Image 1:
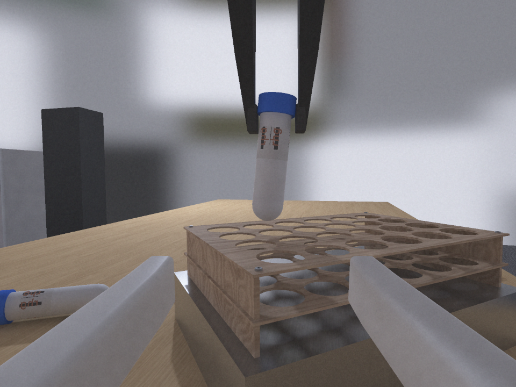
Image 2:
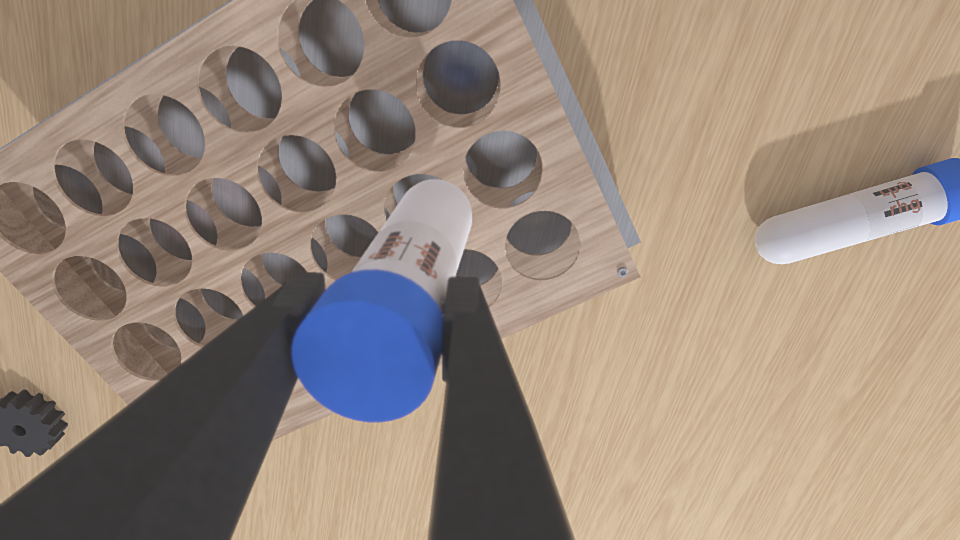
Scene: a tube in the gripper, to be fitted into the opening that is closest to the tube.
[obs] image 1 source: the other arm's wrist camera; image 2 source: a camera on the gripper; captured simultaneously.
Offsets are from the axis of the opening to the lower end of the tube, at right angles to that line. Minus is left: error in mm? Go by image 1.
-8 mm
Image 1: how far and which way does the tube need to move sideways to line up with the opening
8 mm right
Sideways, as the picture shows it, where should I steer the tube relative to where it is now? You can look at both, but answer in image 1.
Further right
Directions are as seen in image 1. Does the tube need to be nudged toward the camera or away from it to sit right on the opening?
Away from it
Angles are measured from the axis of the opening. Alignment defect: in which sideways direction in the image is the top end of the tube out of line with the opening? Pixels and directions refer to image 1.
Right
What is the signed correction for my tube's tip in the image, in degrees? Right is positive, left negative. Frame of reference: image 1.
5.5°
